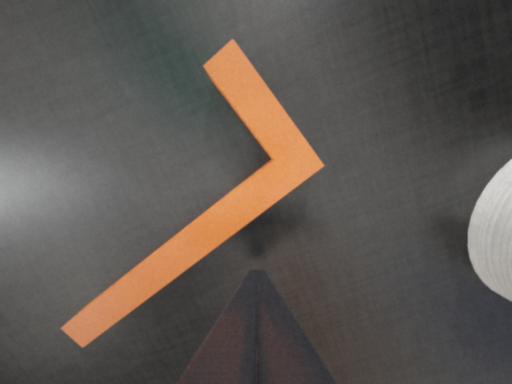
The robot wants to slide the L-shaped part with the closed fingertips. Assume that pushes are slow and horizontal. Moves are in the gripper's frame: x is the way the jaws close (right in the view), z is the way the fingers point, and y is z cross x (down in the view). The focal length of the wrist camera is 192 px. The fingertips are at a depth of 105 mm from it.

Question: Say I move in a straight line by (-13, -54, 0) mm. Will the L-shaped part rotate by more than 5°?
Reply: Yes.

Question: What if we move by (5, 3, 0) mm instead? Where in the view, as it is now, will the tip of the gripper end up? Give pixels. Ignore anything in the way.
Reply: (266, 278)
